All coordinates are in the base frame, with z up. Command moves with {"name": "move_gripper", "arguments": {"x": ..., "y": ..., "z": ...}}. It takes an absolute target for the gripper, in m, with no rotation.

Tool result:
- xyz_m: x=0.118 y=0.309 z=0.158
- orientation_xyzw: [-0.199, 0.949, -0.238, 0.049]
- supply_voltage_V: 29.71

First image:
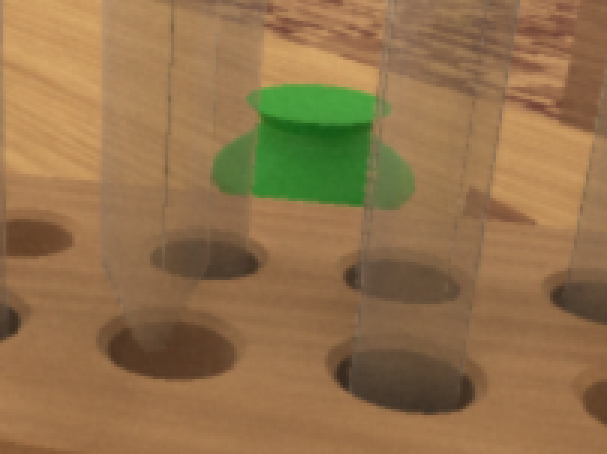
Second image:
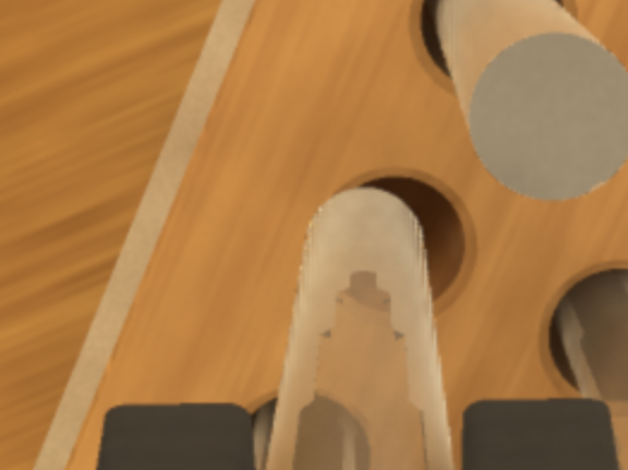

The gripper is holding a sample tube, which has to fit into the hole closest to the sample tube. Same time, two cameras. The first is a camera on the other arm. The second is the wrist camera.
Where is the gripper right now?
x=0.118 y=0.309 z=0.158
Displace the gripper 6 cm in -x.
{"name": "move_gripper", "arguments": {"x": 0.058, "y": 0.309, "z": 0.158}}
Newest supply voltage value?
29.71 V
